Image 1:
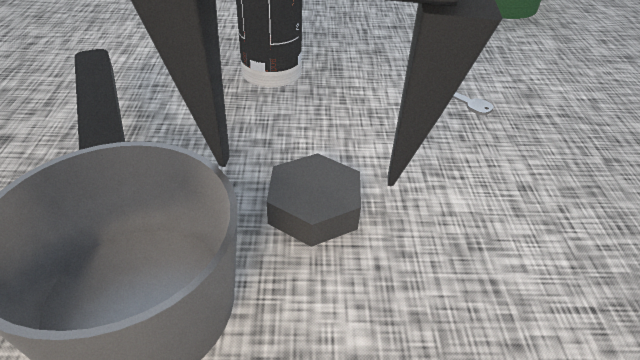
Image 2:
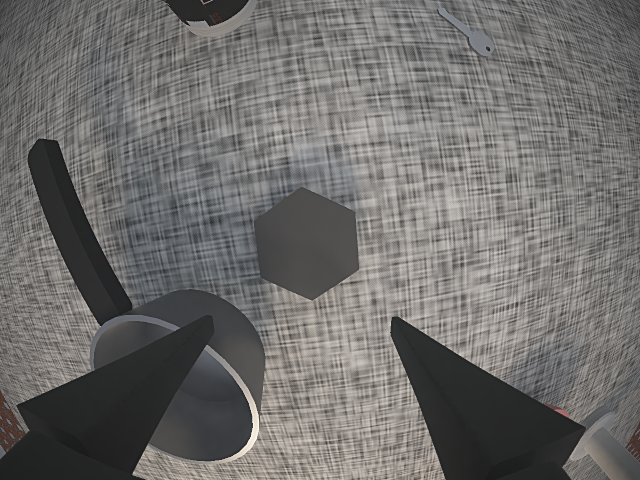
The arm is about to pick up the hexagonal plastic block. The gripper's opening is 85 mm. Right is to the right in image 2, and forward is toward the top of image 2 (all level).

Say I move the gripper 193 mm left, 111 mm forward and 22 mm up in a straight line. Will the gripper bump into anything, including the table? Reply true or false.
false
